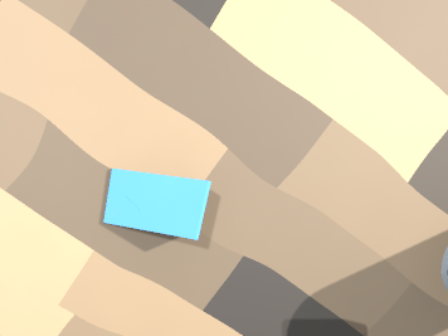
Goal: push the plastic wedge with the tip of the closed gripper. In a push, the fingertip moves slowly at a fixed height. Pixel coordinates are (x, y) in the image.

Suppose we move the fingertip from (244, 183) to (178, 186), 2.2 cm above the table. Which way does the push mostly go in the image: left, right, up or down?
left

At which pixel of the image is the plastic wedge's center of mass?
(164, 204)

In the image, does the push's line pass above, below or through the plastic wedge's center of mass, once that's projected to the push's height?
Above it

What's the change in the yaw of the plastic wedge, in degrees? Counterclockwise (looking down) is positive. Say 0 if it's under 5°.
25
